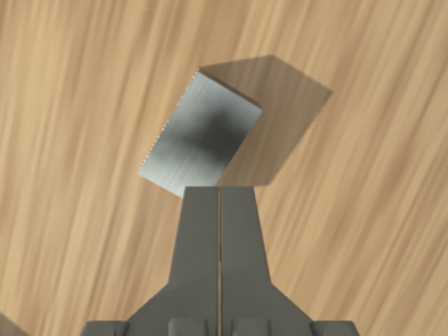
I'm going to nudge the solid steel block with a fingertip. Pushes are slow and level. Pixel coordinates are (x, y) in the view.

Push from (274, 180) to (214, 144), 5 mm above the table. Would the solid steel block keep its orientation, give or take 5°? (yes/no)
yes
